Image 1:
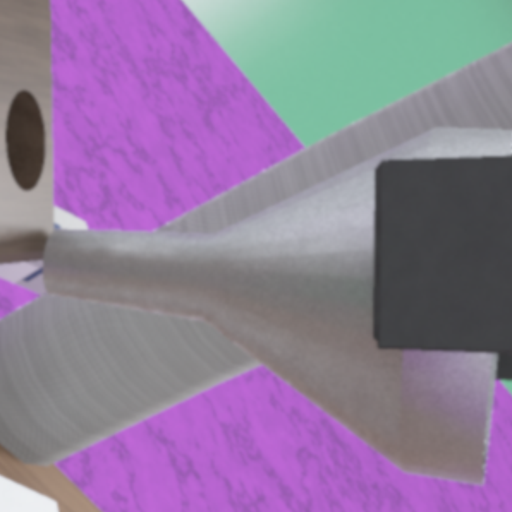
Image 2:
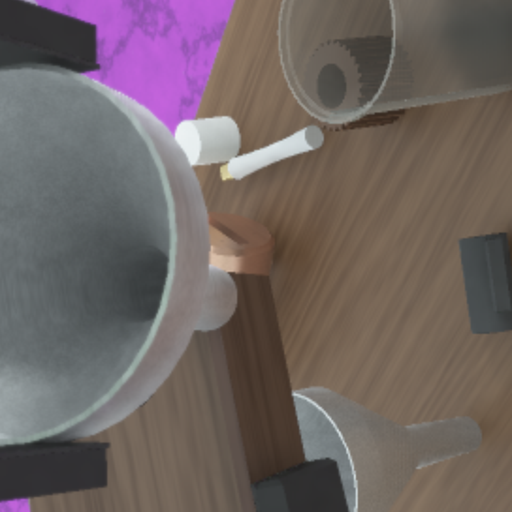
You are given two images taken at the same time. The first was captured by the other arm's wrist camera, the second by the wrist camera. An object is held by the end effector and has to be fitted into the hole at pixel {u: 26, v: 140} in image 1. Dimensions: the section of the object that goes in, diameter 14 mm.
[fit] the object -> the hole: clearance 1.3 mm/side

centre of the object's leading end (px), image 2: (206, 298)
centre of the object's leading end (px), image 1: (54, 261)
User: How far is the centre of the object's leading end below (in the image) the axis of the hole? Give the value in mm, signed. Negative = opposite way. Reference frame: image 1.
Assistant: 20.2
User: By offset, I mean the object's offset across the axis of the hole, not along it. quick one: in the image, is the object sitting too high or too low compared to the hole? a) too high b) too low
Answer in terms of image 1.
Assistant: b
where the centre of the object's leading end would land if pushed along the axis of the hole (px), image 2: (210, 298)
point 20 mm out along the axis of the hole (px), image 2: (58, 367)
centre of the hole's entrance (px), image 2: (121, 366)
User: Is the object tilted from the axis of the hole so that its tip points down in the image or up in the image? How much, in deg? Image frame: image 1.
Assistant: up, 5°
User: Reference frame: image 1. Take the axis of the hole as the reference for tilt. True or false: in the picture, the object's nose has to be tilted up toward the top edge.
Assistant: False
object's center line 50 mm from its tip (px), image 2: (61, 266)
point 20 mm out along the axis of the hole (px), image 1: (146, 135)
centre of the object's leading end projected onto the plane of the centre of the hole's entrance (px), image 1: (46, 261)
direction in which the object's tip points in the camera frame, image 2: [0.56, 0.06, 0.82]
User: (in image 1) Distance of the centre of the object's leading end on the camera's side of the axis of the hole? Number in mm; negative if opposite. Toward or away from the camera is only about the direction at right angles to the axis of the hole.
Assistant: -7.7
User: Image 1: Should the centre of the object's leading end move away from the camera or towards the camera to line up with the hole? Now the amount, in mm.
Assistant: towards, 7.7 mm
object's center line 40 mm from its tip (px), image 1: (304, 287)
